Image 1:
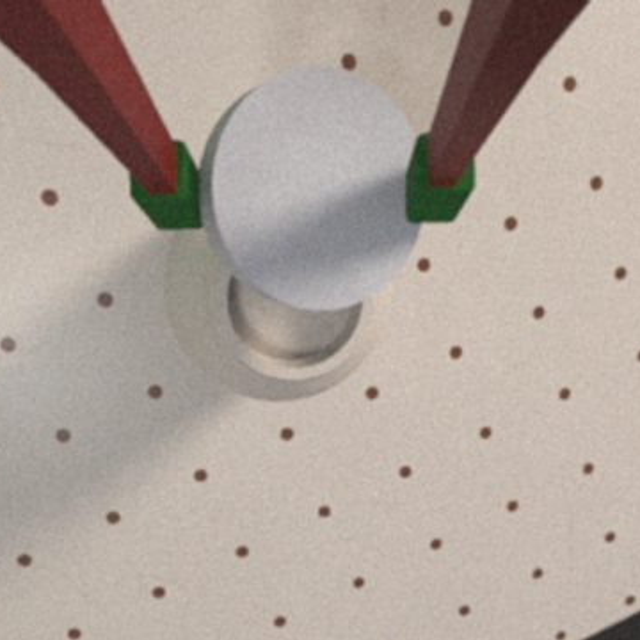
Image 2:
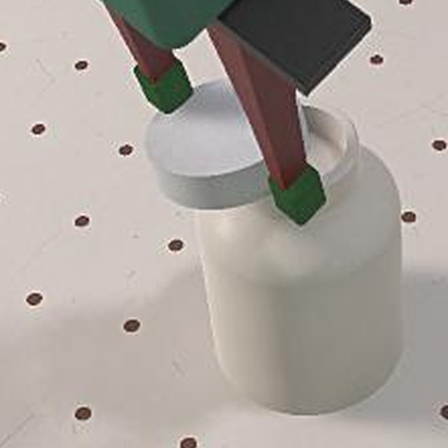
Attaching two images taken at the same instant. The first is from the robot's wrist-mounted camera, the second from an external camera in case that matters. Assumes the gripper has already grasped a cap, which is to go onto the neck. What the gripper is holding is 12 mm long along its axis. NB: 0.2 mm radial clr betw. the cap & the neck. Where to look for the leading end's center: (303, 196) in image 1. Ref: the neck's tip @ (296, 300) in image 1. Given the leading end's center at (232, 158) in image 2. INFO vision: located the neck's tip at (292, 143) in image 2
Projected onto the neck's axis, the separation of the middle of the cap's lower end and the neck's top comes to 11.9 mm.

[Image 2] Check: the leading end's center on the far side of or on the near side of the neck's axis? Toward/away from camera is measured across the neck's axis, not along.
near side
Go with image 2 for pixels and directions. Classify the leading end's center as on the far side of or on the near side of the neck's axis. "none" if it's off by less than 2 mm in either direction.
near side
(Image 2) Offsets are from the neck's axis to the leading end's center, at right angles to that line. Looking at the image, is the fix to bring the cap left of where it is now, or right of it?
The fix is to bring it right.
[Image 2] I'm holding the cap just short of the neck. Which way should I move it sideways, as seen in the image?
Right.
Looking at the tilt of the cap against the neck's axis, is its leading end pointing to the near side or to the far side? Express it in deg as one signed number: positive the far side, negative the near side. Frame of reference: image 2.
-9.1
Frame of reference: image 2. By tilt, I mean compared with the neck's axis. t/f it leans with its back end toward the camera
false
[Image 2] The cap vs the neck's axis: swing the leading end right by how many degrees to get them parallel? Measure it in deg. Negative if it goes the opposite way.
-7.8
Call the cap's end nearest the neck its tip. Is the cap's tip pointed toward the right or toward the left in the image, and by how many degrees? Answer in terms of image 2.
Toward the right, 7.8°
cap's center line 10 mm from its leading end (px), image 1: (321, 194)
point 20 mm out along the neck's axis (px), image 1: (310, 310)
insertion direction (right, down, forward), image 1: [-0.19, -0.28, 0.94]
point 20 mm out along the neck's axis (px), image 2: (287, 94)
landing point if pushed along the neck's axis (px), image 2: (236, 187)
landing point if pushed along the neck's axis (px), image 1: (294, 198)
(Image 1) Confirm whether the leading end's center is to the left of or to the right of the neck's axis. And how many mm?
0 mm
